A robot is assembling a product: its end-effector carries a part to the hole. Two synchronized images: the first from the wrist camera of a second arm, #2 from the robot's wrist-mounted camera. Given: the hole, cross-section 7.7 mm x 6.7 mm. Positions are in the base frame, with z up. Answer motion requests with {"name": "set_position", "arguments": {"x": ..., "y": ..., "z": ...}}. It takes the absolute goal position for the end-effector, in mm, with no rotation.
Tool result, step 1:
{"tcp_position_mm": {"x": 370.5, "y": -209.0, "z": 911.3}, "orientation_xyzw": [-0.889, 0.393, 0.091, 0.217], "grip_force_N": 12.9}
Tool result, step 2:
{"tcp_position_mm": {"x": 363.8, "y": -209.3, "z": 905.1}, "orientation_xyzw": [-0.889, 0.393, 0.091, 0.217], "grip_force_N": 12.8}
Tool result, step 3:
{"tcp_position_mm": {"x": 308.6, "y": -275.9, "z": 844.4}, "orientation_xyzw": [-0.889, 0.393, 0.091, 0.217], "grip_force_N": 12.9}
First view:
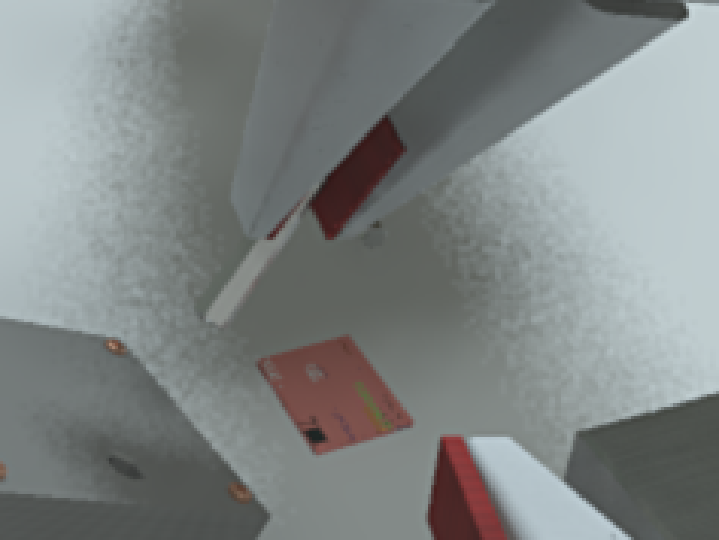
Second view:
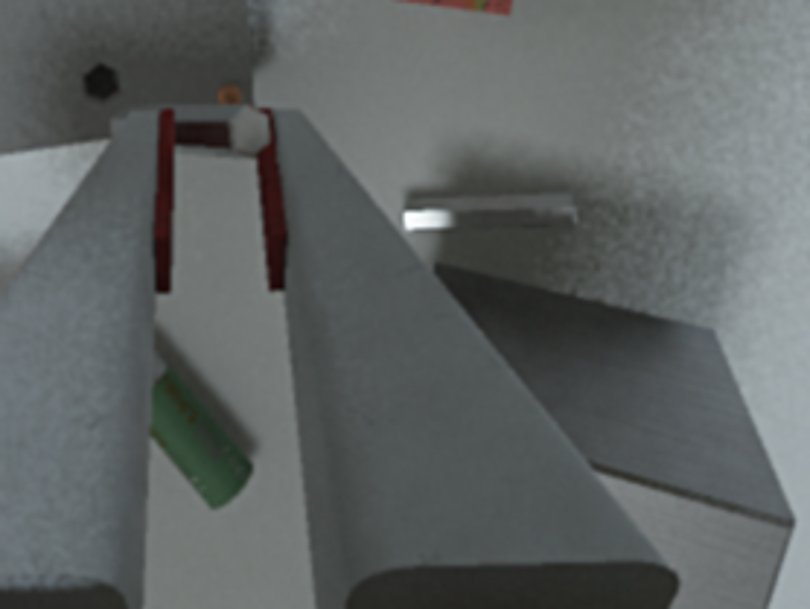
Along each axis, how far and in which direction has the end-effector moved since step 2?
{"x": -55.2, "y": -66.6, "z": -60.7}
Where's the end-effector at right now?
{"x": 308.6, "y": -275.9, "z": 844.4}
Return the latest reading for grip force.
12.9 N
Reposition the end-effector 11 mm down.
{"name": "set_position", "arguments": {"x": 308.6, "y": -275.9, "z": 833.4}}
